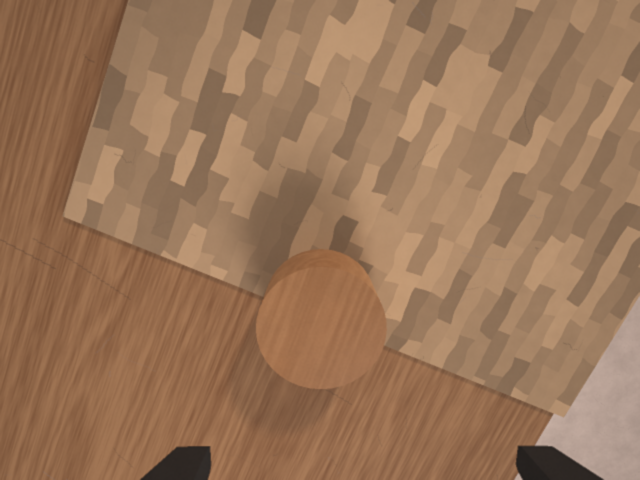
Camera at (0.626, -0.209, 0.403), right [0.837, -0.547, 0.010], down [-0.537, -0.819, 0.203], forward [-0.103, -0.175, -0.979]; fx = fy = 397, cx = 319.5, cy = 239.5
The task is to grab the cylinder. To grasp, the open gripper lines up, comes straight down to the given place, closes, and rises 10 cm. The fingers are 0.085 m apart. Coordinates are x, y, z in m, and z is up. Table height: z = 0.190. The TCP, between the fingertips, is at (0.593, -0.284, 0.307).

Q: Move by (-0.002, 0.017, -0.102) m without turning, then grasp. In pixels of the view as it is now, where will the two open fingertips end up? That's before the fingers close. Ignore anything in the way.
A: (239, 289) and (401, 290)

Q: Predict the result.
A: It's held firmly, and lifts cleanly.
